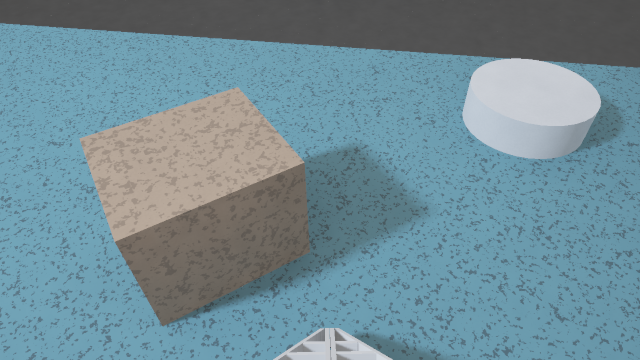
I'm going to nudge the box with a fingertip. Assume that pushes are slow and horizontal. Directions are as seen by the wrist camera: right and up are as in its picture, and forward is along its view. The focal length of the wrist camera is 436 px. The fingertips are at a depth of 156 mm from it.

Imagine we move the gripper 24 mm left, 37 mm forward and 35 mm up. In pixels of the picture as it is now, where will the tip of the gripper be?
[273, 226]

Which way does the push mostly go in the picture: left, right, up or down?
up

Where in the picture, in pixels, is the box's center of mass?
[202, 199]

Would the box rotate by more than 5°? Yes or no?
Yes

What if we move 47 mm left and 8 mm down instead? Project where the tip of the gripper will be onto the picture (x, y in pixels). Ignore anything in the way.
[197, 358]

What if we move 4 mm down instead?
[329, 346]
